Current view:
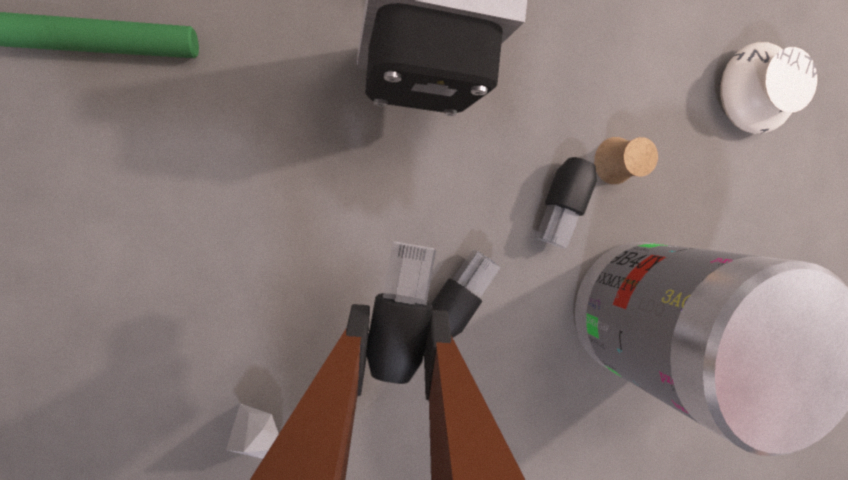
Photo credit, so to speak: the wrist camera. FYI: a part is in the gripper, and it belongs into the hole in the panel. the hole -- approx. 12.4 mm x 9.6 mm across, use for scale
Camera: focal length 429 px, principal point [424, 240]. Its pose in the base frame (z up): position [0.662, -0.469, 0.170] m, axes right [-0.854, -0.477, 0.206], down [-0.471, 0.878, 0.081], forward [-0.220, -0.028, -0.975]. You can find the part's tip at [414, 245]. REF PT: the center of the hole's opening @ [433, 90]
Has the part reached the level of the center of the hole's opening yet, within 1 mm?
no

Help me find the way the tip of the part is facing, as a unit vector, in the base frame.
[0.32, -0.95, -0.02]

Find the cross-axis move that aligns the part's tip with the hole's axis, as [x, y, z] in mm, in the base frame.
[-4.0, -1.8, -13.5]

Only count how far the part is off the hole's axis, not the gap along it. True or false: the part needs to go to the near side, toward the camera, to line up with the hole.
False

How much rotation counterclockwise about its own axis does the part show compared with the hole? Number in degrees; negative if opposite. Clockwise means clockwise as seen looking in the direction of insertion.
8.4

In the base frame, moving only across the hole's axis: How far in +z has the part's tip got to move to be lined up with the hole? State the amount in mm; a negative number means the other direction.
-13.5
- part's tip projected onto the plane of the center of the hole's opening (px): [429, 74]
